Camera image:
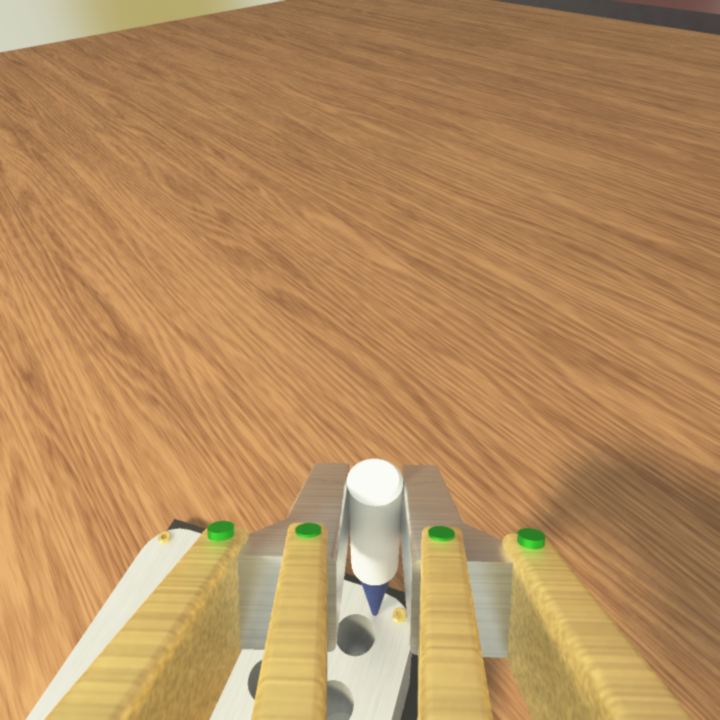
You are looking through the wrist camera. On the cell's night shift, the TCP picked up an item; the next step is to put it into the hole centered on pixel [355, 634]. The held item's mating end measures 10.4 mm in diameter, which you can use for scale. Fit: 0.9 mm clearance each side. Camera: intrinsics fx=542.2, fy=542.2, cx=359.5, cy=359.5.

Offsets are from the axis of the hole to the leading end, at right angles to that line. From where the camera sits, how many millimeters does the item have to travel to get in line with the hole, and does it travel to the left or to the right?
6.5 mm, to the left
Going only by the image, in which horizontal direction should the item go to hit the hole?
Leftward
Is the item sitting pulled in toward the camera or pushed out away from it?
Pushed out away from the camera, 5.9 mm.
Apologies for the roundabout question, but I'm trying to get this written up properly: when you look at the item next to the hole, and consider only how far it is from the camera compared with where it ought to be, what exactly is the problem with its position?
It's too far from the camera
